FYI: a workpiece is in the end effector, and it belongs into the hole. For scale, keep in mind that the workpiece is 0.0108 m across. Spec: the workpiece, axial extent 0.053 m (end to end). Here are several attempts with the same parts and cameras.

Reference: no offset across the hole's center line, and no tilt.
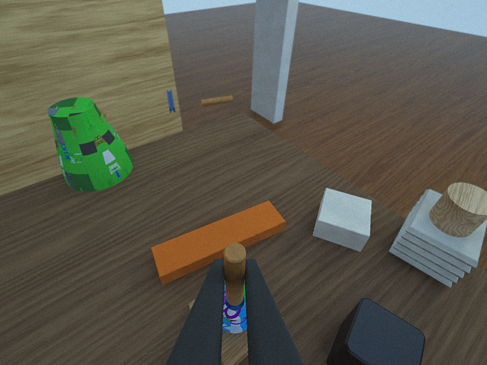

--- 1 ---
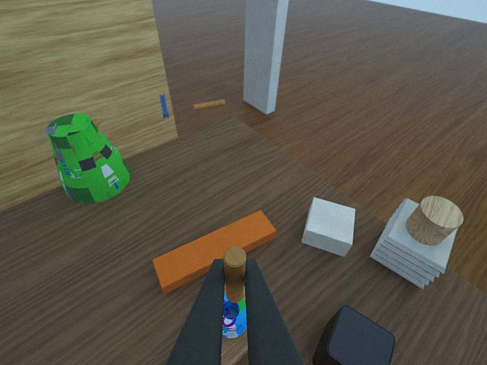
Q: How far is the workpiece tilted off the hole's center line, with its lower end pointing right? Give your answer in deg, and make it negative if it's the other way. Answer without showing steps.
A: 0.0
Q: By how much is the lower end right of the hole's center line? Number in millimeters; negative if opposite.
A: 3
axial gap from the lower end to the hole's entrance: 29 mm

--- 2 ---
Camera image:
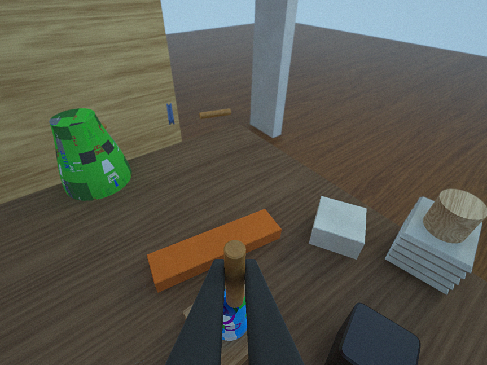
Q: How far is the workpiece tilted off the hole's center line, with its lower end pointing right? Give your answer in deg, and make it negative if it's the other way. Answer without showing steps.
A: 0.0
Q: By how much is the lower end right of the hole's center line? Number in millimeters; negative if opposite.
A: 4
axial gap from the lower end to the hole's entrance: 7 mm

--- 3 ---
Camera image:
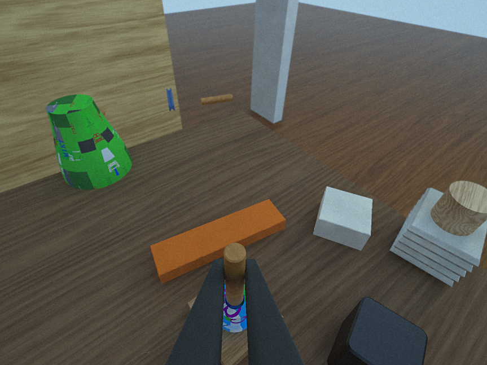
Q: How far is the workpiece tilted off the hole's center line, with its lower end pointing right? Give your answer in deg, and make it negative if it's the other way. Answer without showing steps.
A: 0.2
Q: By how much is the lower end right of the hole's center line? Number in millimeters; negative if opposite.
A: 0
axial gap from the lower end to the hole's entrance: 2 mm

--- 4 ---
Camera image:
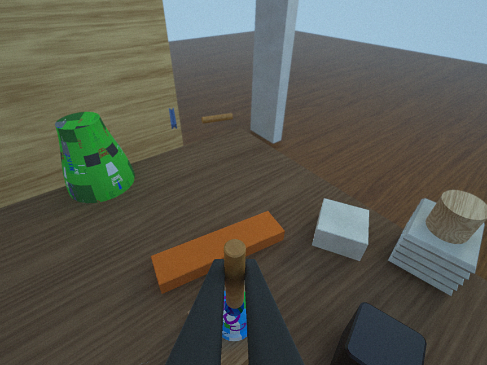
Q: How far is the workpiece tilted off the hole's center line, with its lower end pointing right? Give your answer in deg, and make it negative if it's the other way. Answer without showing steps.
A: 0.0
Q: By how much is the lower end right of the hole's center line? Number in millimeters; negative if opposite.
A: 0
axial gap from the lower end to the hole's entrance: 7 mm

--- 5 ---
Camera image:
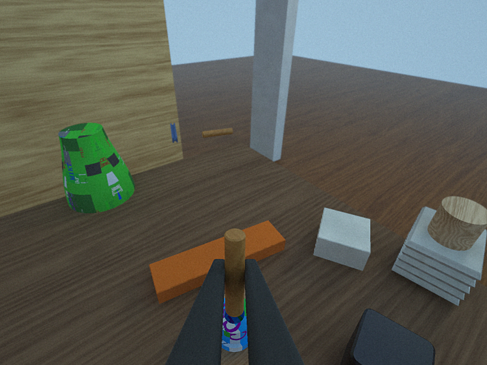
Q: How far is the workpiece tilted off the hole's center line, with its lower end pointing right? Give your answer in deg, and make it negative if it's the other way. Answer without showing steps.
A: -0.2
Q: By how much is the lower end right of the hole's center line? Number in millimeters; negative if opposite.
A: 0
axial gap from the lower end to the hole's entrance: 8 mm

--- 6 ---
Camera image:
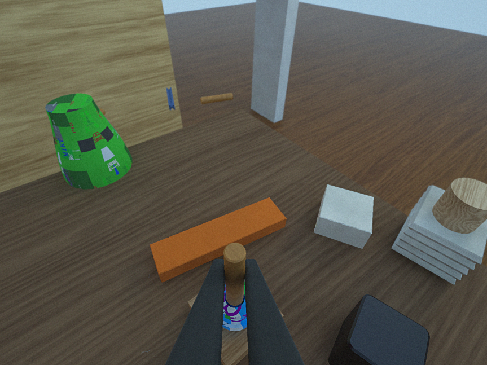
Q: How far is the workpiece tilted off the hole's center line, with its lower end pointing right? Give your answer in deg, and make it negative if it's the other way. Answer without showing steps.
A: -0.1
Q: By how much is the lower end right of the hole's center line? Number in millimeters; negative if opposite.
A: 0
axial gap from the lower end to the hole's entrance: 0 mm

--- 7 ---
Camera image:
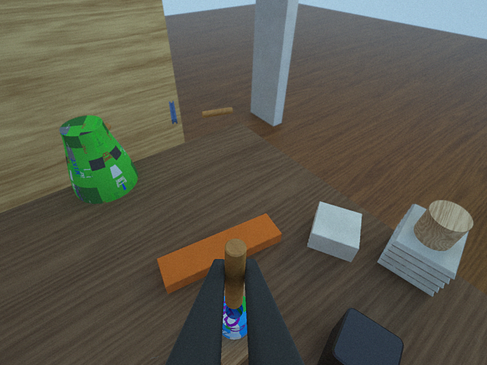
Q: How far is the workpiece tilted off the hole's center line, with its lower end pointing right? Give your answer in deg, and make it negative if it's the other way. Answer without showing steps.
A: -1.1
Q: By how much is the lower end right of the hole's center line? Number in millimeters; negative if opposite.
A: 0
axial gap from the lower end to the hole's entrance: 27 mm
